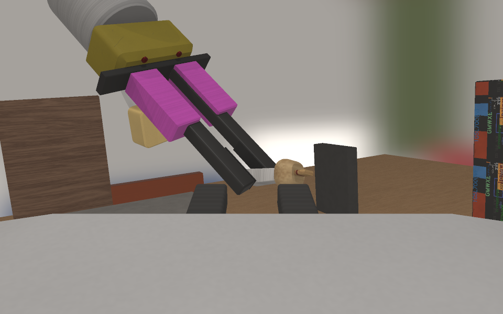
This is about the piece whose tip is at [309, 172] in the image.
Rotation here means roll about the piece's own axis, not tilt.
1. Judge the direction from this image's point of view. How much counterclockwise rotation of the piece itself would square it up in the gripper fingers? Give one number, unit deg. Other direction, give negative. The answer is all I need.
28.8

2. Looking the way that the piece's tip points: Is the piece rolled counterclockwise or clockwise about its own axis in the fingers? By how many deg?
28.8 deg counterclockwise

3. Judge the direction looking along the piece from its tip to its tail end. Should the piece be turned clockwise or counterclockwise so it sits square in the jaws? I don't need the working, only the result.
Counterclockwise

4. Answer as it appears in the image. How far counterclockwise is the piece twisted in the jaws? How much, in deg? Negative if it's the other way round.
-28.8
